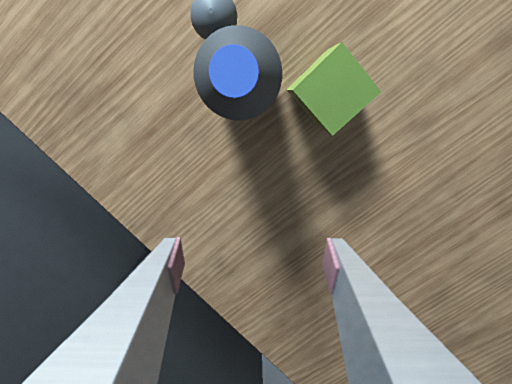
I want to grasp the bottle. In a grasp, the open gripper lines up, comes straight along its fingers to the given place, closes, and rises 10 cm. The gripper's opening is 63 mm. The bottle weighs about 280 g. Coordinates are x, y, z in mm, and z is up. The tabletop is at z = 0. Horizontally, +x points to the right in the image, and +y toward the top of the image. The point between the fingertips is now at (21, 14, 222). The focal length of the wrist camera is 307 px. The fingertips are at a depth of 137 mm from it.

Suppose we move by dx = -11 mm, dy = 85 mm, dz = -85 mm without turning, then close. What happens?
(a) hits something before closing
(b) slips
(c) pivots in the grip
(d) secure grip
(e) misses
d

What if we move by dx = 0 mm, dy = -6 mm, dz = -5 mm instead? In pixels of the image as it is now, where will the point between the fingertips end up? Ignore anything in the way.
(253, 257)

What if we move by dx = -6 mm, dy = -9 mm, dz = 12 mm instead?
(238, 283)

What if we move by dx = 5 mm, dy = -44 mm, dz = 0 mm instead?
(263, 329)

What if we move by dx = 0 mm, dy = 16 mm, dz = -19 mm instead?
(253, 201)

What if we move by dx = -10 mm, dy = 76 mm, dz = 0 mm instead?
(226, 67)

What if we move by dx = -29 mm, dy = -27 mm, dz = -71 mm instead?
(212, 234)
